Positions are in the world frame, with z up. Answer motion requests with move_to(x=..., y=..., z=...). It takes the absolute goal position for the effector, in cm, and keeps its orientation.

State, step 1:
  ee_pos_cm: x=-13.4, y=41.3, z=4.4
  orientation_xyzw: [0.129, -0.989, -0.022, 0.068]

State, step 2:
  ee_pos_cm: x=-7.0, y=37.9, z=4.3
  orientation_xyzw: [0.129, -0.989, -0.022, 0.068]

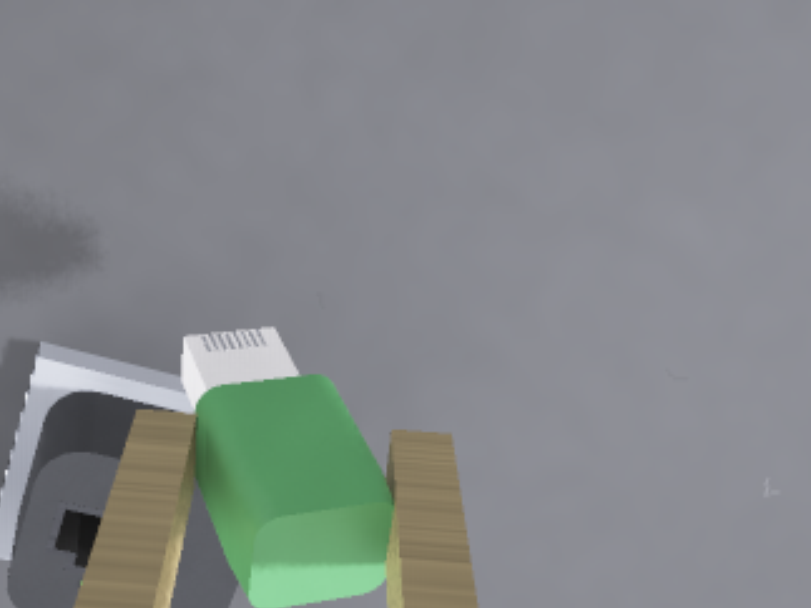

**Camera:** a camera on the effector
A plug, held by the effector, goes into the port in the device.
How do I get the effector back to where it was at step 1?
move_to(x=-13.4, y=41.3, z=4.4)
